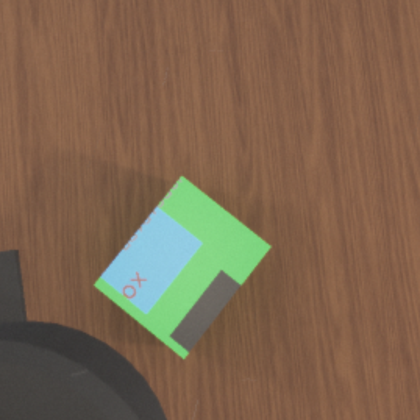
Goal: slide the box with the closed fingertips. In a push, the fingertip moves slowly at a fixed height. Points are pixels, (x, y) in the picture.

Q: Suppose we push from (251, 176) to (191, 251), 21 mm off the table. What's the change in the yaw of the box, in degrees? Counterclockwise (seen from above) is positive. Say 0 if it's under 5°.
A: 0
